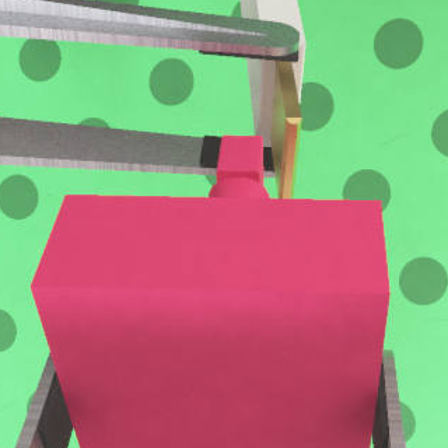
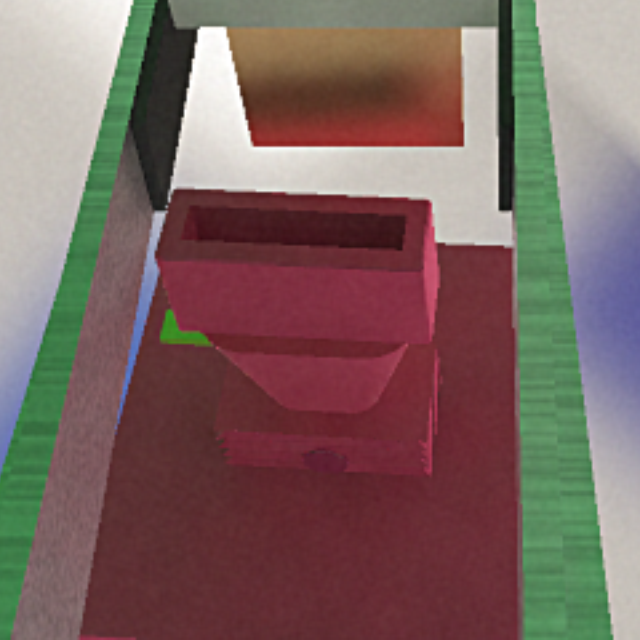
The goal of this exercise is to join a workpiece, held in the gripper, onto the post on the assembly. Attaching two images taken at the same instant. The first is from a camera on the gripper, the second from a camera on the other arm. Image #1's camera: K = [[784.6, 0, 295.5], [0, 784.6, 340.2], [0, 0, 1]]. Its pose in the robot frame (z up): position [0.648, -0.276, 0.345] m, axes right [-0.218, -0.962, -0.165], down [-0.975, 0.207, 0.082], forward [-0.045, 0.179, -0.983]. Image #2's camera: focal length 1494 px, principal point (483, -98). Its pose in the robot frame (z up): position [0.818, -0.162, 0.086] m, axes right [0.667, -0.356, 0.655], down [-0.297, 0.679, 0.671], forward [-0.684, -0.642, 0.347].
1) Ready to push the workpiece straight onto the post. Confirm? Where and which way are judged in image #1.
Not yet. Swing the workpiece's rear end 6.3° to the right and 3.2° away from the viewer, pivoting on its leading end. Twist it 4.3° clockwise, as seen from its rear end. Move the workpiece 12 mm to the right and 5 mm toward the viewer. Then push it straight on.
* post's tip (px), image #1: (289, 163)
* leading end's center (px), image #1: (244, 188)
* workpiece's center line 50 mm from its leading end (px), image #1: (228, 331)
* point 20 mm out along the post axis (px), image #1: (298, 215)
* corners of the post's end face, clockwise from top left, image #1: (289, 123), (297, 123), (290, 199), (282, 199)
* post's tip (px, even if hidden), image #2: (359, 137)
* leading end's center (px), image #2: (294, 227)
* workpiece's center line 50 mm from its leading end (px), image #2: (340, 442)
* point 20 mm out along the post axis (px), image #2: (369, 219)
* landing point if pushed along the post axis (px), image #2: (293, 222)
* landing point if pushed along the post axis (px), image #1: (244, 185)
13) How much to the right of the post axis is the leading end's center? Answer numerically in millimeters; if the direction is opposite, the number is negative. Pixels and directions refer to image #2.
-9
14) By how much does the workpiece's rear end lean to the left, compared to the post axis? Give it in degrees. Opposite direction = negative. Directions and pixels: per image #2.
-0.7
